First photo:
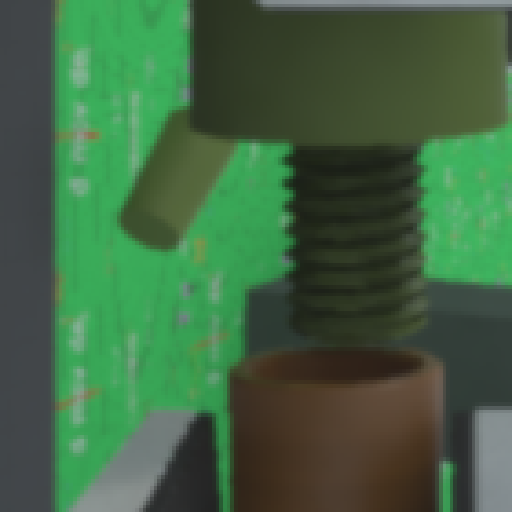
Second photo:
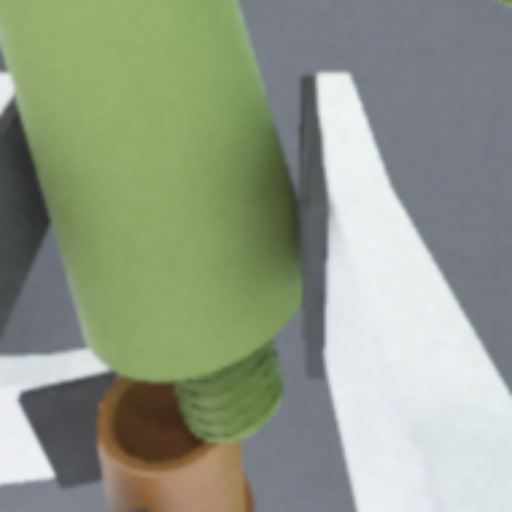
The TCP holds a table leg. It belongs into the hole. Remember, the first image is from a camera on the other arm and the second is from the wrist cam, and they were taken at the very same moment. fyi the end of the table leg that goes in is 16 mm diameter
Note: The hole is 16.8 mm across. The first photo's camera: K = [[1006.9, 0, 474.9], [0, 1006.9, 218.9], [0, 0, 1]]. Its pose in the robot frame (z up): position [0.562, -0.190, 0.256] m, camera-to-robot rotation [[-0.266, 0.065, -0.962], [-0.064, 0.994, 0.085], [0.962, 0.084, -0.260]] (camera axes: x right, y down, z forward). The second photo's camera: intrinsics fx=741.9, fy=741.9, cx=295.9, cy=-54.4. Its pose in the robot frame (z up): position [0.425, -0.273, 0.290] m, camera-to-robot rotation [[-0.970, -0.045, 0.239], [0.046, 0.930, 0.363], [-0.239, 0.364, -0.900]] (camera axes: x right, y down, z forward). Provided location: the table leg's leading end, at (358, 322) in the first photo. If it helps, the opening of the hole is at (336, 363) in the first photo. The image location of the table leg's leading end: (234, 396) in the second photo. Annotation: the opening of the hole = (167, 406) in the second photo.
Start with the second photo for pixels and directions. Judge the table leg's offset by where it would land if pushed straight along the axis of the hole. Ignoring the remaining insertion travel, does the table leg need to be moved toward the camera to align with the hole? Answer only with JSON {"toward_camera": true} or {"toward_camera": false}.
{"toward_camera": false}

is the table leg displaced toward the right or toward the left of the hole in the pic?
toward the right

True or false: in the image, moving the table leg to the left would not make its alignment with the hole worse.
True
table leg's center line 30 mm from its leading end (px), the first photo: (350, 51)
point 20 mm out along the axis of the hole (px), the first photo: (334, 167)
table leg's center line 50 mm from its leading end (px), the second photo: (150, 114)
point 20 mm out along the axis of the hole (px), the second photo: (156, 302)
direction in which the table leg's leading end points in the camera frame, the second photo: [0.20, 0.93, 0.30]
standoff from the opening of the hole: 2.5 mm
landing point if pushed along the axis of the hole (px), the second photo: (235, 409)
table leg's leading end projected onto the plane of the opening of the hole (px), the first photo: (358, 344)
